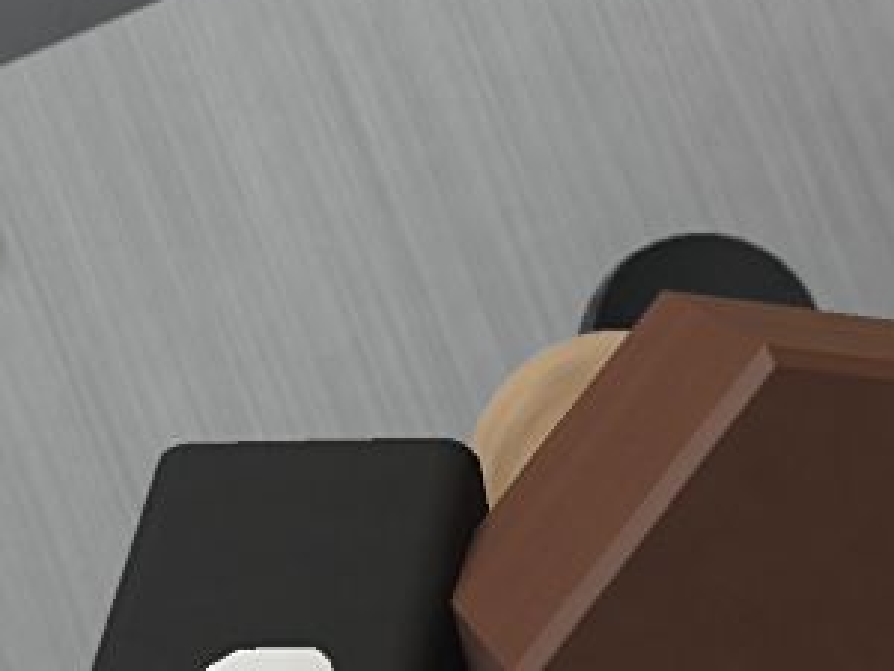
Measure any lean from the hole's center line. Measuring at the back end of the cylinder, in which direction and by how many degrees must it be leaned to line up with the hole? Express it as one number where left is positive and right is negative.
+21°
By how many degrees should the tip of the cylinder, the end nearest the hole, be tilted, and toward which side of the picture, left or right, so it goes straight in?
21° to the right
